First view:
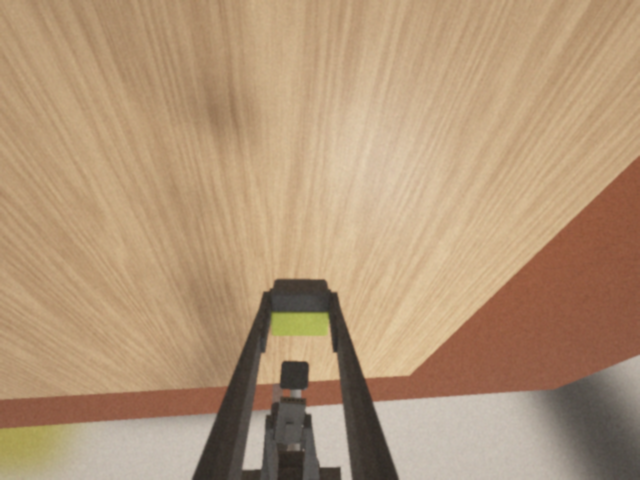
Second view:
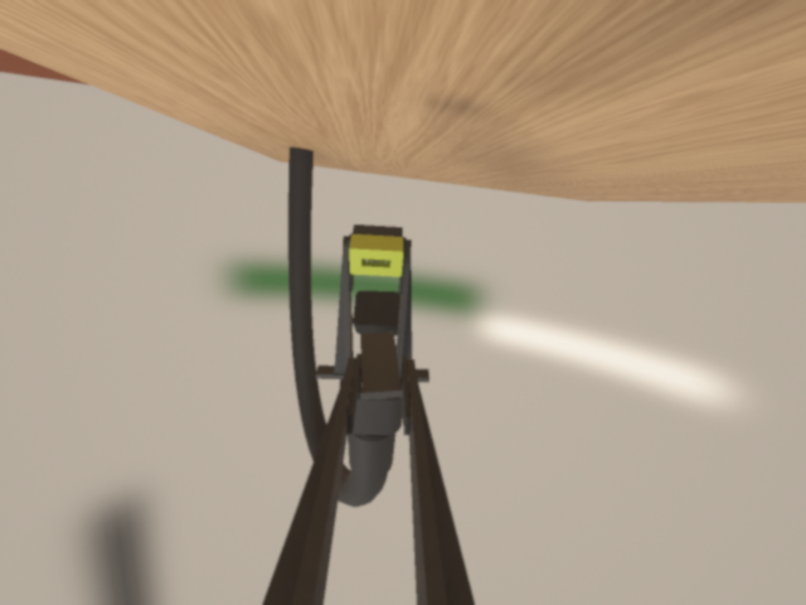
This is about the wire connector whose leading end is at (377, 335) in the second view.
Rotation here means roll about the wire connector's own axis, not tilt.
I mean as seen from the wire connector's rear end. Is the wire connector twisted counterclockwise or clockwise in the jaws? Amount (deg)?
1° clockwise
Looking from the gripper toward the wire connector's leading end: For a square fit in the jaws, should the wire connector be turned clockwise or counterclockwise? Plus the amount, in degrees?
1° counterclockwise
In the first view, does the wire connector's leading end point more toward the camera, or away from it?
toward
